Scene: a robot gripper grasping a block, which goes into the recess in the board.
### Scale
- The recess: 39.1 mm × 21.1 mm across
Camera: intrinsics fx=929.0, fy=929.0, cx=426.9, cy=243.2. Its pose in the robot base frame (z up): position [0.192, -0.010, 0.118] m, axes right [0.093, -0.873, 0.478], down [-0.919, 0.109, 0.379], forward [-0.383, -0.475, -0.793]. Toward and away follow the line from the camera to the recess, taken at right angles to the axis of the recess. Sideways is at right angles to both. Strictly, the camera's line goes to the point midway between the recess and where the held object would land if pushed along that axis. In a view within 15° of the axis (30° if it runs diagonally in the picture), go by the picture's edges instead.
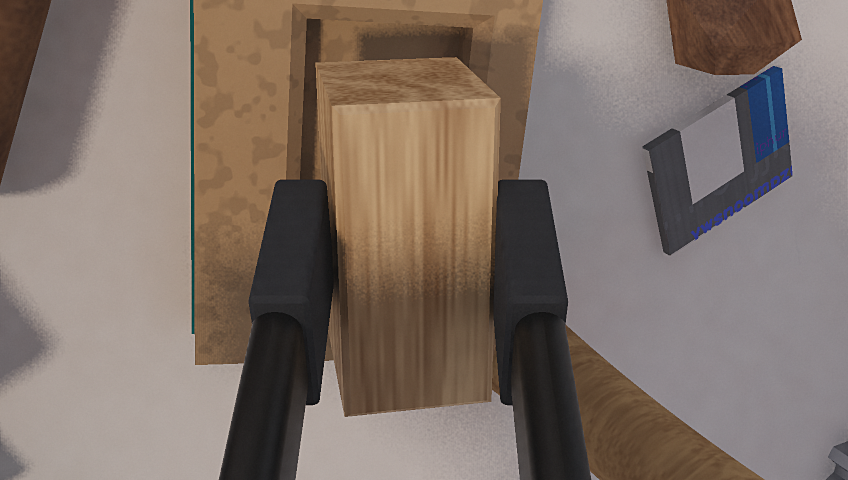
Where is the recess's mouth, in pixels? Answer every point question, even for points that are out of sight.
(383, 177)
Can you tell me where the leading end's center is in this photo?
(388, 198)
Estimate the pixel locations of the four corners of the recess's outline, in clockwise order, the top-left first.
(308, 21), (477, 30), (446, 309), (295, 312)
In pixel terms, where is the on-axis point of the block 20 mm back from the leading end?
(416, 263)
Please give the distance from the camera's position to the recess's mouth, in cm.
12.2 cm
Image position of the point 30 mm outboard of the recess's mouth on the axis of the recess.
(436, 274)
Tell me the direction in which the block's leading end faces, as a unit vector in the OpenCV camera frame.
[-0.18, -0.38, 0.91]
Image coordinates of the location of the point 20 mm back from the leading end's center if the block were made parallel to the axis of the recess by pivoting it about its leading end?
(424, 265)
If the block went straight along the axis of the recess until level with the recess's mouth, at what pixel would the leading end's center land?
(377, 177)
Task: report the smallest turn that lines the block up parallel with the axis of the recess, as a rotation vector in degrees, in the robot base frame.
[2, -1, 0]
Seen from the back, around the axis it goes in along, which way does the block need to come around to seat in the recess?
Clockwise
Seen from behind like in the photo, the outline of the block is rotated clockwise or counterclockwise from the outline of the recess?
counterclockwise
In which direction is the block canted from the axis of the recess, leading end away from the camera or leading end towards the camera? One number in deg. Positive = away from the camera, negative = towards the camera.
2
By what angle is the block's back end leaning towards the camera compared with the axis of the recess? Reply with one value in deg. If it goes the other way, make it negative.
2
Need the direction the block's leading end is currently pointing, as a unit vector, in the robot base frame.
[-0.02, -0.31, -0.95]
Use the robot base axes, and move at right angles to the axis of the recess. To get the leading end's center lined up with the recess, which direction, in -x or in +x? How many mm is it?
0.0 mm
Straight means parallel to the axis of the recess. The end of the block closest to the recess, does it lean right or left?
It leans right.
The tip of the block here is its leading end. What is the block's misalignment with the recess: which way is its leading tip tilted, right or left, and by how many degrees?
Right, 2 degrees
